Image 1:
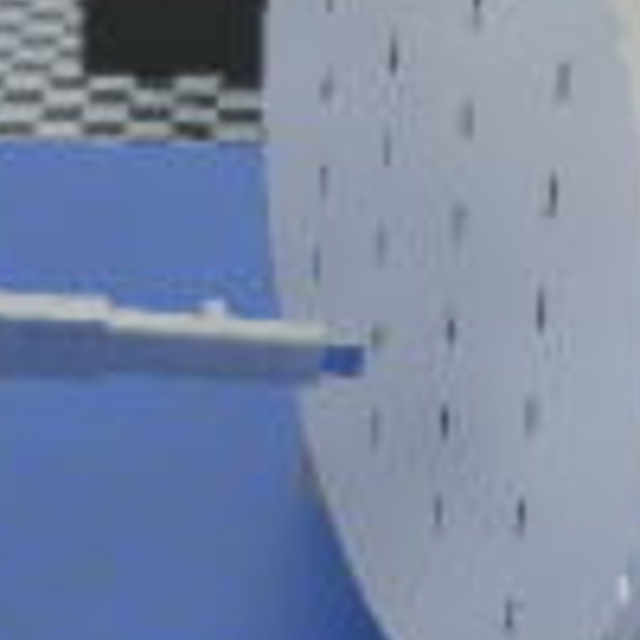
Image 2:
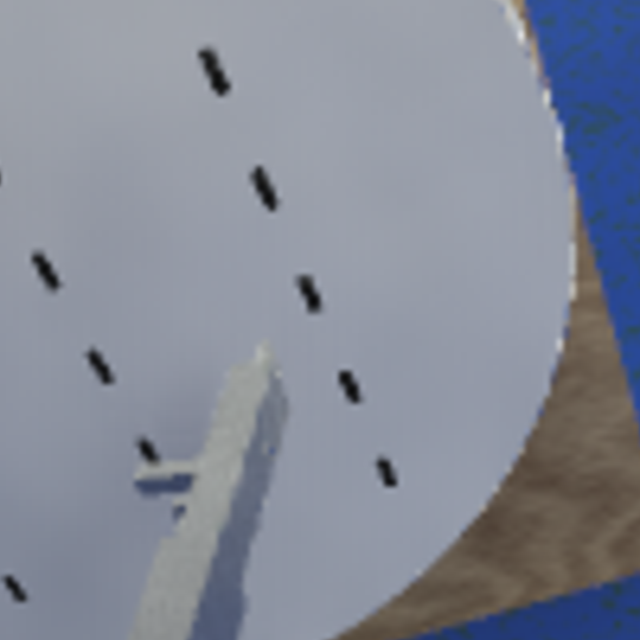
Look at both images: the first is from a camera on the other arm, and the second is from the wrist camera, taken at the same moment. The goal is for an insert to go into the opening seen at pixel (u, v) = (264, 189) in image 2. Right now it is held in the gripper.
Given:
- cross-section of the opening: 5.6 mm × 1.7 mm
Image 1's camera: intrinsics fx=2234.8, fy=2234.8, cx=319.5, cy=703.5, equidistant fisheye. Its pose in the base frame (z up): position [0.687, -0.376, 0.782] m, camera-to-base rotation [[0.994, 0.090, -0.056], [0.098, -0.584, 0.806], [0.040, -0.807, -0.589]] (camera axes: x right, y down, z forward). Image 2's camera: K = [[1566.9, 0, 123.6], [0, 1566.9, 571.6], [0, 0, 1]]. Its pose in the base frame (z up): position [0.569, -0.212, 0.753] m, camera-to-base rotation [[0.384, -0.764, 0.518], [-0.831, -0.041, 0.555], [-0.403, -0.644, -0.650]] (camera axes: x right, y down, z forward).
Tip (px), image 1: (363, 359)
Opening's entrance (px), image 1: (541, 310)
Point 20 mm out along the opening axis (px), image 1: (387, 328)
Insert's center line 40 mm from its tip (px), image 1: (30, 336)
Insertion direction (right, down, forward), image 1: [0.94, -0.16, 0.29]
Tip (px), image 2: (270, 357)
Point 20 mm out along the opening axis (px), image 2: (277, 297)
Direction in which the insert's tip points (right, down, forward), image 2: [0.25, -0.69, 0.68]
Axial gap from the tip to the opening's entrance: 0.022 m
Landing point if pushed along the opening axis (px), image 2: (257, 237)
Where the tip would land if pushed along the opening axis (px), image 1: (528, 339)

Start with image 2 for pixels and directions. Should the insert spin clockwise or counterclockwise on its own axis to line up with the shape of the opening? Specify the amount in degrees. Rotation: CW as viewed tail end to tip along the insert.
Unclear from this view: somewhere between 28 degrees clockwise and 9 degrees counterclockwise. I'd look again from closer, or from another side.

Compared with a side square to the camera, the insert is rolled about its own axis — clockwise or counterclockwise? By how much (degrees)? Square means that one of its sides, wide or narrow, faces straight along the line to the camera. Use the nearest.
Hard to tell from this view: somewhere between 20 degrees counterclockwise and 57 degrees counterclockwise. I'd look again from closer, or from another side.

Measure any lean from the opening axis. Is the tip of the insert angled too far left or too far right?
Too far right

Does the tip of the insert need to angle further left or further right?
Further left

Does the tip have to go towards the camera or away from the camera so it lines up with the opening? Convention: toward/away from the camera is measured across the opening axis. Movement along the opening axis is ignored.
Towards

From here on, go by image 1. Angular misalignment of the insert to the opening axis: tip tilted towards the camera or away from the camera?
Towards
